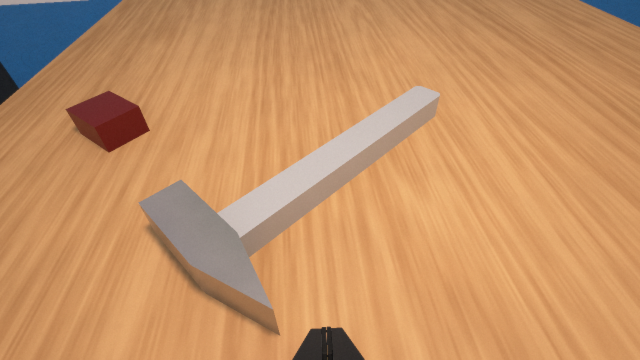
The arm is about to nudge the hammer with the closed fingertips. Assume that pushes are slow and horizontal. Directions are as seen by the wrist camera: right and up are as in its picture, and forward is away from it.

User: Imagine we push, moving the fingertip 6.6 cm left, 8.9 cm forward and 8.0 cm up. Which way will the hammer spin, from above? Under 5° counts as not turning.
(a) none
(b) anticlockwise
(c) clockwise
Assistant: b

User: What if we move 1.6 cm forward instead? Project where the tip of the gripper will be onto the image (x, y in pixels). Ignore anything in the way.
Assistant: (326, 322)

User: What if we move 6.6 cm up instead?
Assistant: (326, 205)
